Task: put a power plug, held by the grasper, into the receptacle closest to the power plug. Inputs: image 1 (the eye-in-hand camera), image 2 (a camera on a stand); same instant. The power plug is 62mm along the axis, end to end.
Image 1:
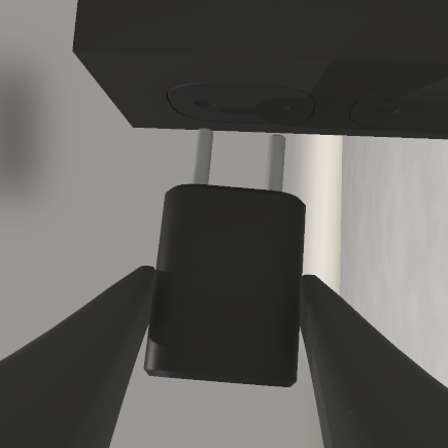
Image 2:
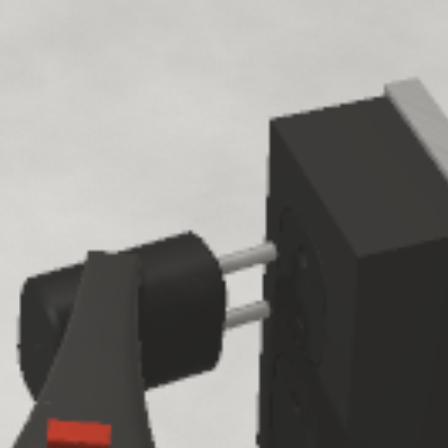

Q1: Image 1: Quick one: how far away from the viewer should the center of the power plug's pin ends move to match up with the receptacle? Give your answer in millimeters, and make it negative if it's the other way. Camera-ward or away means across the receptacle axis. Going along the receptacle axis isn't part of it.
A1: -5.0

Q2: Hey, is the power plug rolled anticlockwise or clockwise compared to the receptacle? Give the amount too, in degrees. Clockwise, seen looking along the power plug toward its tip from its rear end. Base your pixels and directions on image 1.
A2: clockwise, 4.1°

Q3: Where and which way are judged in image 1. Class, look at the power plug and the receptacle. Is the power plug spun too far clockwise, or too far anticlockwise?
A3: clockwise

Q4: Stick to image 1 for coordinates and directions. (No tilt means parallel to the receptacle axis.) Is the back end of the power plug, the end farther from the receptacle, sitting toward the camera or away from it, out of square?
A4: Toward the camera
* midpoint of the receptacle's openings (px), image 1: (241, 105)
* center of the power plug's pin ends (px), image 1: (241, 133)
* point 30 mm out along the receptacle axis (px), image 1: (235, 221)
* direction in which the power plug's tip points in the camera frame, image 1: [0.08, -0.96, 0.28]
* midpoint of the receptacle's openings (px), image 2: (301, 287)
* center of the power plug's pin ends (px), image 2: (270, 279)
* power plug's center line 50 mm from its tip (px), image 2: (84, 335)
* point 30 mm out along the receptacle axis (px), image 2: (185, 313)
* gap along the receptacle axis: 6.0 mm
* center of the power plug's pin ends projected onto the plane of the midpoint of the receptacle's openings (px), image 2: (293, 274)
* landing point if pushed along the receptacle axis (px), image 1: (242, 111)

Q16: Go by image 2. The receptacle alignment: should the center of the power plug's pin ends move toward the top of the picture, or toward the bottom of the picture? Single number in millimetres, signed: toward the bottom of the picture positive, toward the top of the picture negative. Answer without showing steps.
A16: 3.4

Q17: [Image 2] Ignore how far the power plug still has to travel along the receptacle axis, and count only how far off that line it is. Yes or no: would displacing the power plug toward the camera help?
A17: Yes

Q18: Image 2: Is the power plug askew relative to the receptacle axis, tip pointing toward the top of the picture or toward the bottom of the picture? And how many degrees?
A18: up, 3.7°

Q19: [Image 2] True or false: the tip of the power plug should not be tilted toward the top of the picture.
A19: True

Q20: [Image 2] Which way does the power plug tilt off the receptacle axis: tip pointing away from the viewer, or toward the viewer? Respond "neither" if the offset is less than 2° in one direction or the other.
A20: away

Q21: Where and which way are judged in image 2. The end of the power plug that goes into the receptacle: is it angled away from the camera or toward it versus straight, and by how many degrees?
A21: Away from the camera, 5.8°
